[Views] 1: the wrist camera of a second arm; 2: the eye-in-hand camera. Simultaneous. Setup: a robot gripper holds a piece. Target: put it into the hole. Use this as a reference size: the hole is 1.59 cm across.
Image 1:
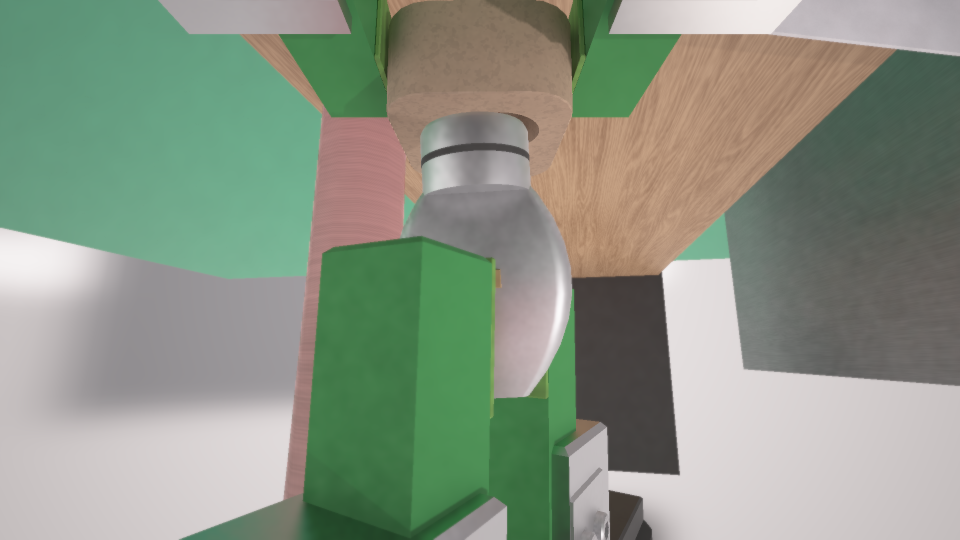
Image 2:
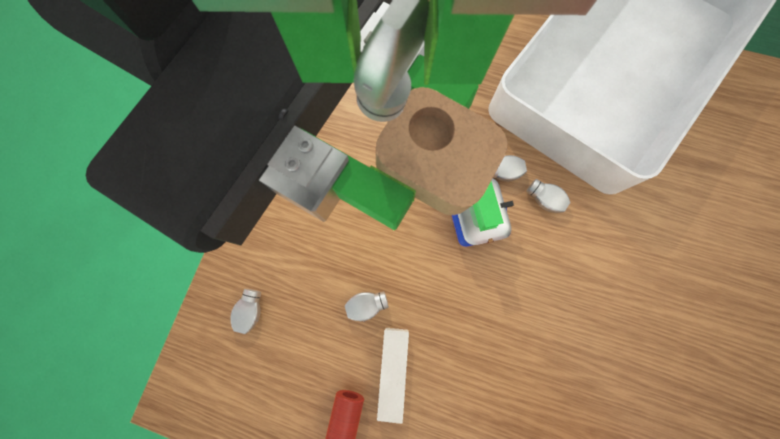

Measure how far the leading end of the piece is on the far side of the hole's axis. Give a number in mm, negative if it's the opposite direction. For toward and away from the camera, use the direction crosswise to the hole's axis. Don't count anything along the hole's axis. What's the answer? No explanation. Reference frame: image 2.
2.1
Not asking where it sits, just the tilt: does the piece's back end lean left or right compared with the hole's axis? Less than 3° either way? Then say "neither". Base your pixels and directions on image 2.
Right
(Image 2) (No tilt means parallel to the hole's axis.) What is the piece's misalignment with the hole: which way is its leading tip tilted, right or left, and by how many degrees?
Left, 6 degrees
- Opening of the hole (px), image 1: (497, 132)
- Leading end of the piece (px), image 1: (473, 132)
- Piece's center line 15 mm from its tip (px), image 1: (479, 234)
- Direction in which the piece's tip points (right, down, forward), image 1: [-0.05, -1.00, 0.02]
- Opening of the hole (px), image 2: (431, 128)
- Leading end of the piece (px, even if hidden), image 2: (380, 99)
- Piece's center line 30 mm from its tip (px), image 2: (396, 32)
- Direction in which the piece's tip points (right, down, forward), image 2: [-0.15, 0.16, 0.98]
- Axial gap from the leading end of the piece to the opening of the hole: 8.4 mm
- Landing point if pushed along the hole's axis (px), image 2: (380, 112)
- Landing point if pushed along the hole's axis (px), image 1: (473, 78)
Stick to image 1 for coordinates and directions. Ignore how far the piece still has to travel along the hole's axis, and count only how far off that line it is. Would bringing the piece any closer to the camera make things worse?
Yes
